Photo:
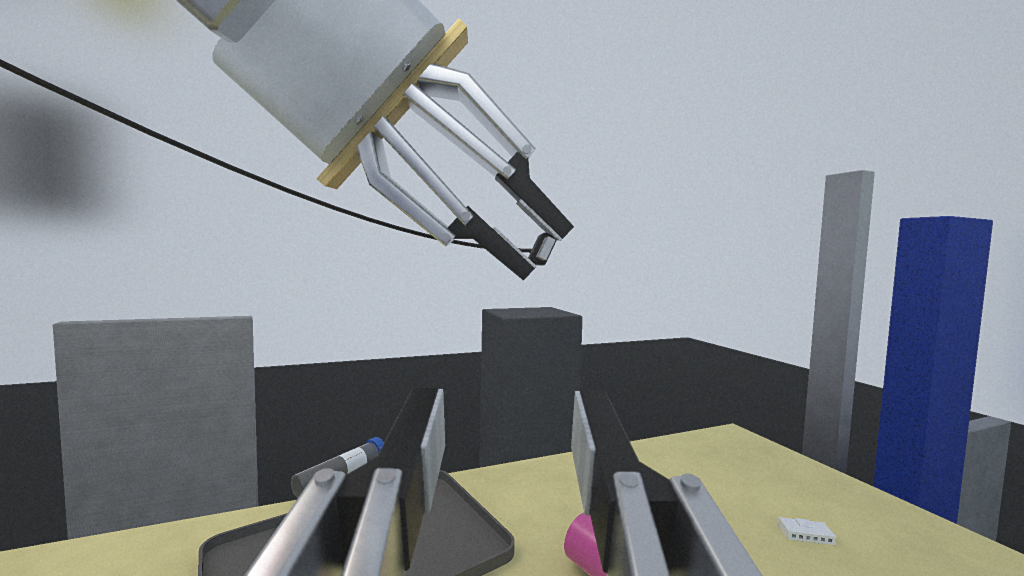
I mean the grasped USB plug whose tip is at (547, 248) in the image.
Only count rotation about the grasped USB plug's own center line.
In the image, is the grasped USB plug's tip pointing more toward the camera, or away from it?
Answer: Toward
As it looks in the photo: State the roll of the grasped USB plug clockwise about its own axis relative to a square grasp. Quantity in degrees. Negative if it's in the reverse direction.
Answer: -17.8
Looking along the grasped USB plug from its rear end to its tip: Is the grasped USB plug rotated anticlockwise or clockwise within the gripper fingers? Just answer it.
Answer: Clockwise
